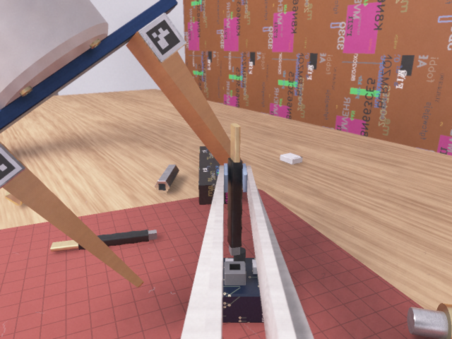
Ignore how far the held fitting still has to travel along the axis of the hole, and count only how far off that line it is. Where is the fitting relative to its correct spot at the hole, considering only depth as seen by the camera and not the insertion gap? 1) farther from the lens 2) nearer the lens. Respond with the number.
1

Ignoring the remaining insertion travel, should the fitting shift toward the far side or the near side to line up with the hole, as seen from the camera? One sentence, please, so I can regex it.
It should shift toward the near side.
